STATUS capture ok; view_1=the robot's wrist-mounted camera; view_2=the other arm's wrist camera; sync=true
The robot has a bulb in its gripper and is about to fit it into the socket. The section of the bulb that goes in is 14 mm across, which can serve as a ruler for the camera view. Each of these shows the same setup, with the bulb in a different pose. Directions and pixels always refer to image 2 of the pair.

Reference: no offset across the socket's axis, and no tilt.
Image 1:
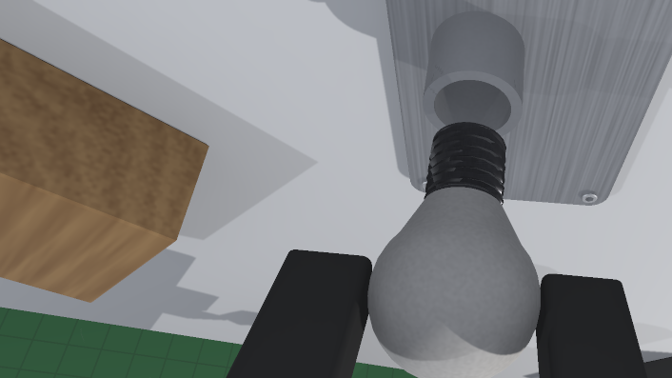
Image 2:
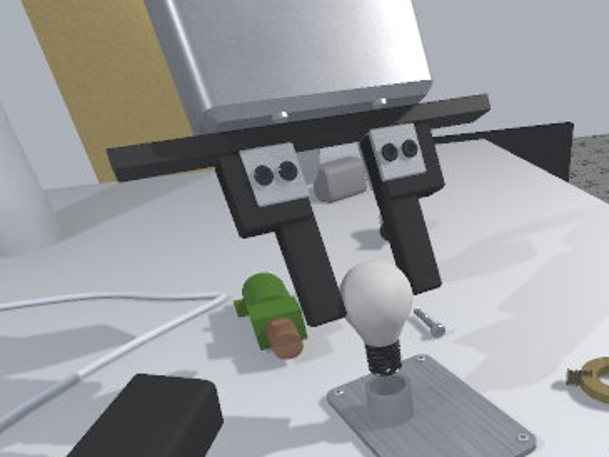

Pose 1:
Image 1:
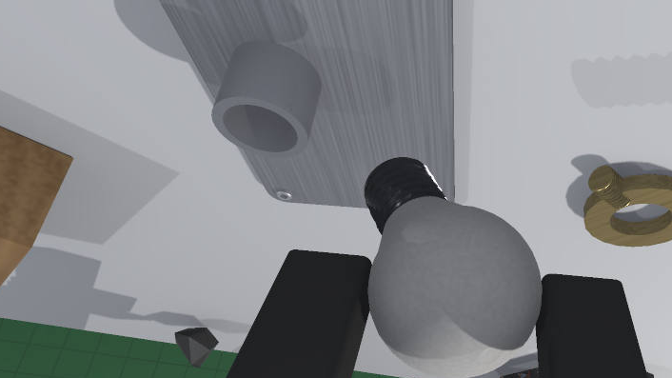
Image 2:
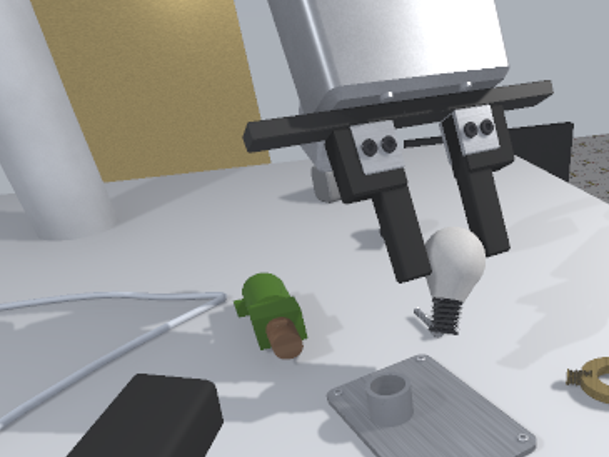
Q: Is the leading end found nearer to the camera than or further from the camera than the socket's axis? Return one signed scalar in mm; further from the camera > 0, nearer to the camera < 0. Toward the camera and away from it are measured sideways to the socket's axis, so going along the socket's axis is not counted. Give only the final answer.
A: 16.7

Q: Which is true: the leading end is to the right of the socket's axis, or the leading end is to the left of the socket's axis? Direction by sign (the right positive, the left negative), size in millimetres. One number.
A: 25.3

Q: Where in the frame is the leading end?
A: (443, 333)
